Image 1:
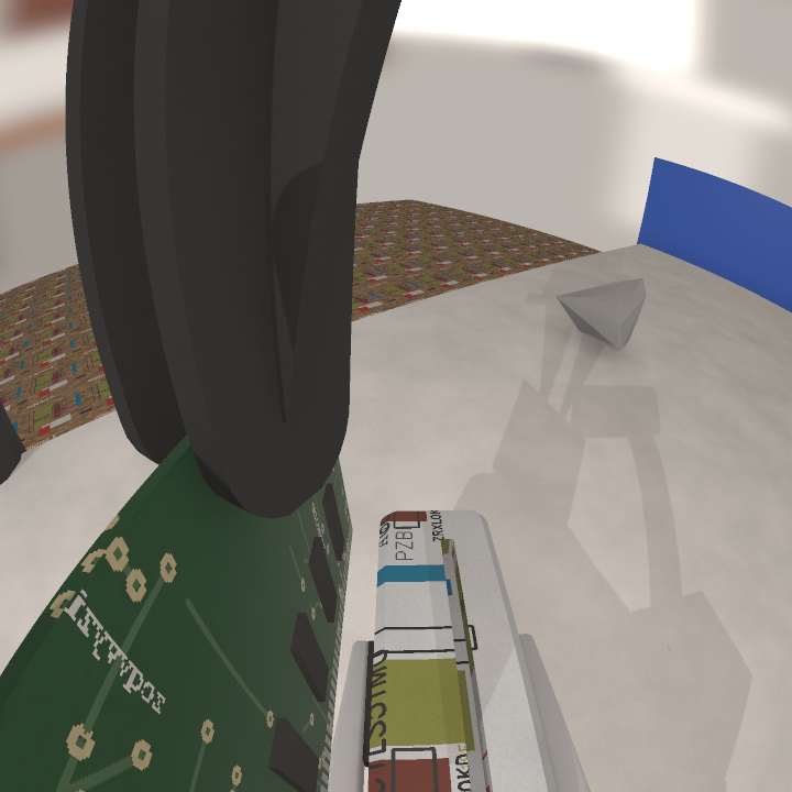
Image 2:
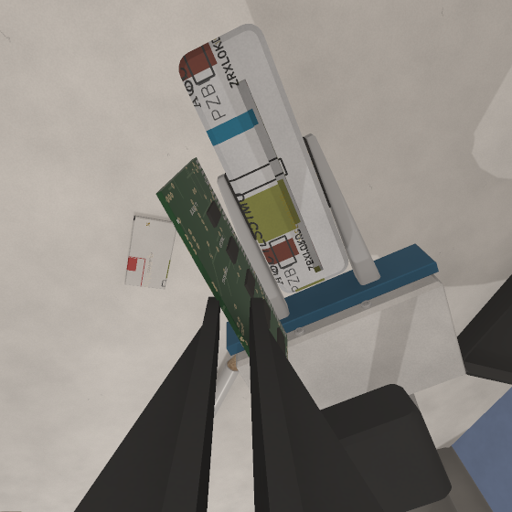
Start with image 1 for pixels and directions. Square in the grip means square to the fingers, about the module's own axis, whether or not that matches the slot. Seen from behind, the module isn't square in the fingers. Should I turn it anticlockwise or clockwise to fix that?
clockwise
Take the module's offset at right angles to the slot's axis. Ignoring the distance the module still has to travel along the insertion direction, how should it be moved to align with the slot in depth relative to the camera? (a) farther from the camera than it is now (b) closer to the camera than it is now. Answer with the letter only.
a
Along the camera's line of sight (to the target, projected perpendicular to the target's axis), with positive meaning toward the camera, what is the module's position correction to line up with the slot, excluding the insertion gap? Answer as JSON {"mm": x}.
{"mm": -16.3}
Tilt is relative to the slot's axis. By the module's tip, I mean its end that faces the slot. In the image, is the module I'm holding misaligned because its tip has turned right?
Yes
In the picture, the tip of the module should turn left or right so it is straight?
left
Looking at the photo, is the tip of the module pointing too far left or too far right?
It's pointing too far right.
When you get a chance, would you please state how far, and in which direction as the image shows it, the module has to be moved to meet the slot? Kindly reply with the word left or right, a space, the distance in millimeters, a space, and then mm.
right 24.0 mm
